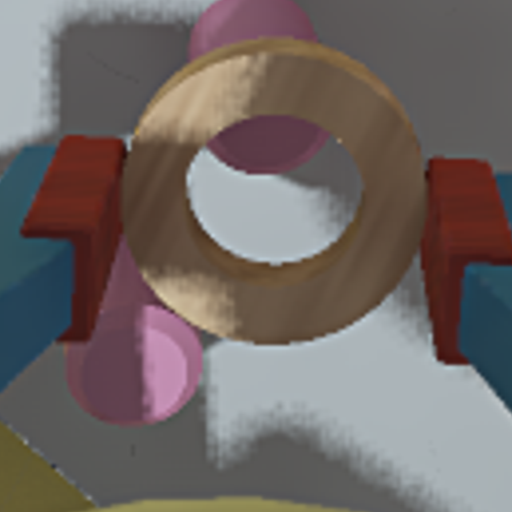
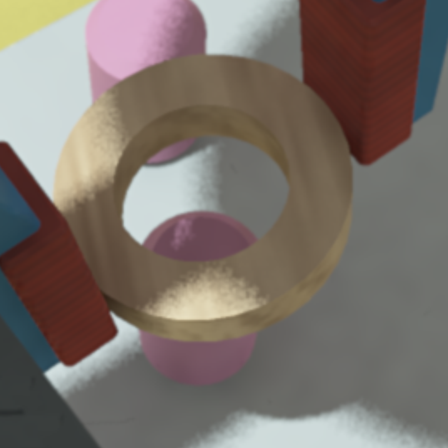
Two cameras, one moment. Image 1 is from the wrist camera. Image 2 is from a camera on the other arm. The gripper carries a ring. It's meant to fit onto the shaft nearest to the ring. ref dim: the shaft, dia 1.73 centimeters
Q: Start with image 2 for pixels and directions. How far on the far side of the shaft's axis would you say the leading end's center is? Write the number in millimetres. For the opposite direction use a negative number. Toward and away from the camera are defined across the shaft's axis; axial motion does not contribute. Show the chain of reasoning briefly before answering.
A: Image 2: leading end at (207, 209), shaft at (202, 262)
Image 1: leading end at (275, 180), shaft at (268, 116)
Let g be the gap along the axis, d the offset away from image 2's camera, and s the offset to the right in image 2
s ≈ 0.1 mm
In image 2 it looks 6.1 mm out along the axis: 0.44 g + 0.9 d = 6.1
In image 1 it looks 7.1 mm out along the axis: 0.4 g - 0.54 d + 0.74 s = 7.1
Solving: g = 16.1 mm, d = -1.1 mm
=> -1.1
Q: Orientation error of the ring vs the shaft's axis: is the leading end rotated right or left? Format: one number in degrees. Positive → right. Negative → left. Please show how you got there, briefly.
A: Leading end at (207, 209)
10 mm back along its center line: (197, 165)
If it were straight, that would be at (210, 164)
The difference has a component of 13.1 px left
At about 9.32 px/mm, that's 13.1 / 9.32 = 1.4 mm
Its back end leans asin(1.4 / 10) = 8° that way, so its leading end points right
=> 8
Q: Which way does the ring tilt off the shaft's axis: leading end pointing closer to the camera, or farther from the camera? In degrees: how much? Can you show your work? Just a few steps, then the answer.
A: Leading end at (207, 209)
10 mm back along its center line: (197, 165)
If it were straight, that would be at (210, 164)
The difference has a component of 1.1 px closer to the camera
At about 8.12 px/mm, that's 1.1 / 8.12 = 0.1 mm
Its back end leans asin(0.1 / 10) = 1° that way, so its leading end points farther from the camera
=> Farther, 1°
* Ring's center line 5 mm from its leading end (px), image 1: (274, 196)
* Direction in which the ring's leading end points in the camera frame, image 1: [-0.02, -0.17, 0.98]
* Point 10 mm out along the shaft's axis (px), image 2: (204, 225)
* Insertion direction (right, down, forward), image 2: [-0.03, 0.34, 0.94]
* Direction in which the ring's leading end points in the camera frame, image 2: [0.11, 0.33, 0.94]
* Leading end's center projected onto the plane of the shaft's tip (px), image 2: (202, 269)
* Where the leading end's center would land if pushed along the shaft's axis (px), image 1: (263, 123)
